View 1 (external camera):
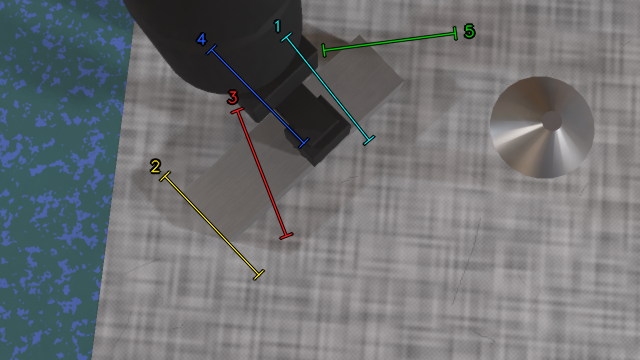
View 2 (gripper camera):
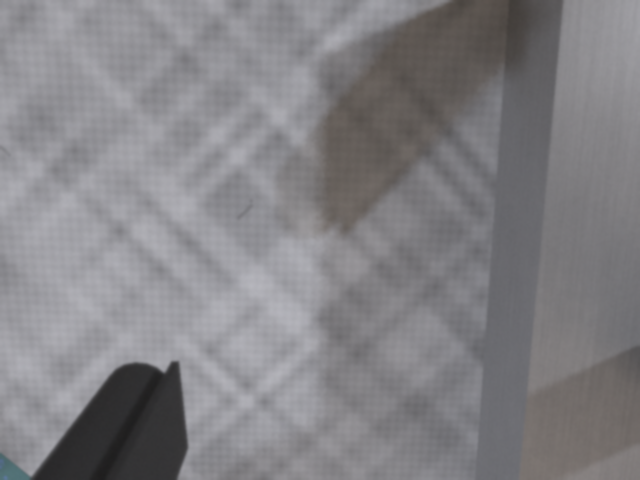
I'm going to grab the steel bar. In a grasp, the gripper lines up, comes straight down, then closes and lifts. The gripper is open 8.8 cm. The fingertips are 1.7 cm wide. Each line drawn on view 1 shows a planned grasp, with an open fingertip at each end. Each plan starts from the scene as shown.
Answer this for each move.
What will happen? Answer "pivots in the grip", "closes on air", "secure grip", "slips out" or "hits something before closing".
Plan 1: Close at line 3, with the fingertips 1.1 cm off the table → pivots in the grip
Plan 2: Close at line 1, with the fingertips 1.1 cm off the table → pivots in the grip
